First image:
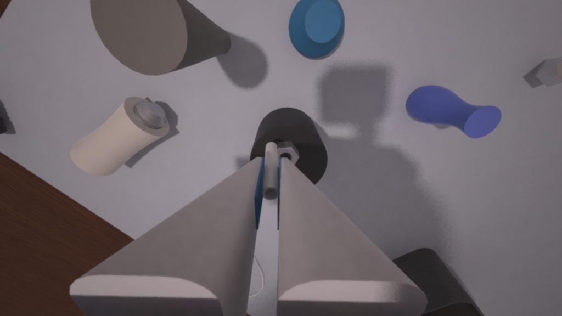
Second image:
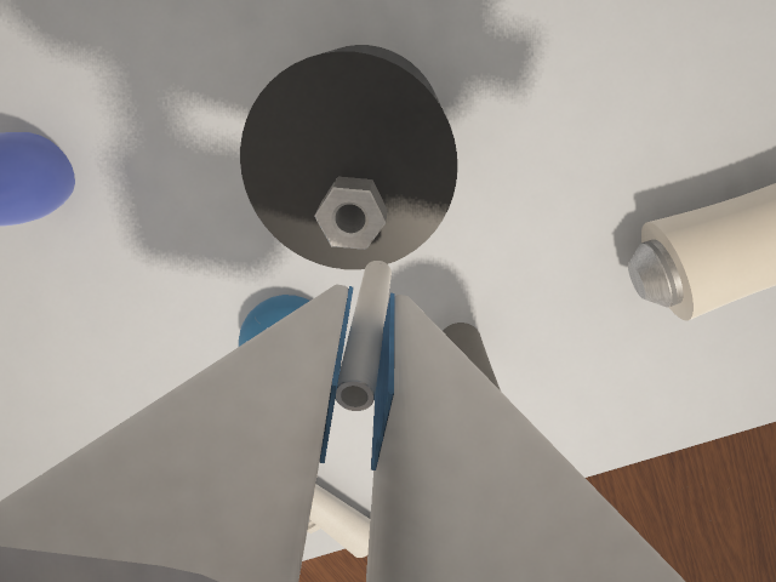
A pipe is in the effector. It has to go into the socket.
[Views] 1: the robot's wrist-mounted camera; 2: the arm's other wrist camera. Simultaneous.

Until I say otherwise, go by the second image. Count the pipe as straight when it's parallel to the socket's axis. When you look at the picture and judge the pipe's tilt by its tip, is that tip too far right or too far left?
The tip is too far right.
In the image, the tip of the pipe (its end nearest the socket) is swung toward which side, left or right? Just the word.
right
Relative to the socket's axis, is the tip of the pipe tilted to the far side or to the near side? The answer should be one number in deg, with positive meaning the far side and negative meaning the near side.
-1
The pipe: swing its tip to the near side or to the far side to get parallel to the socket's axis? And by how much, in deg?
Far side, 1°
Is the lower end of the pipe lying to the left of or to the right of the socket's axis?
Right
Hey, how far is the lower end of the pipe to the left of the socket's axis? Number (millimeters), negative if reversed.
-9.0
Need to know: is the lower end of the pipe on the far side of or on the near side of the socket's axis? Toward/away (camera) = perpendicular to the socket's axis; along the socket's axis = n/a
Far side
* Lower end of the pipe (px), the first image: x=271, y=147
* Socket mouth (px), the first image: x=285, y=158
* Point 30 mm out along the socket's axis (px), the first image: x=286, y=186
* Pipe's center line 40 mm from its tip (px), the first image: x=270, y=185
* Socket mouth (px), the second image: x=350, y=220
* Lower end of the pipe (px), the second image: x=377, y=272
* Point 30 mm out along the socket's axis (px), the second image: x=334, y=274
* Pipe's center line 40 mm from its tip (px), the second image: x=358, y=376
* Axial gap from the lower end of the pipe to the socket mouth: 5.2 mm
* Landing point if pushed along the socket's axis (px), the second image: x=378, y=263
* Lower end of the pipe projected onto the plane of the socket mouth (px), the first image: x=271, y=143
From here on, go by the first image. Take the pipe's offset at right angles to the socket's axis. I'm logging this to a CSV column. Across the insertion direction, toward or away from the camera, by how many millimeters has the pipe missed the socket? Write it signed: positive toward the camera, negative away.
10.1
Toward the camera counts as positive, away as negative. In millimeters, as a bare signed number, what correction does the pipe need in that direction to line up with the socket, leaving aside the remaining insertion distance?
-10.1
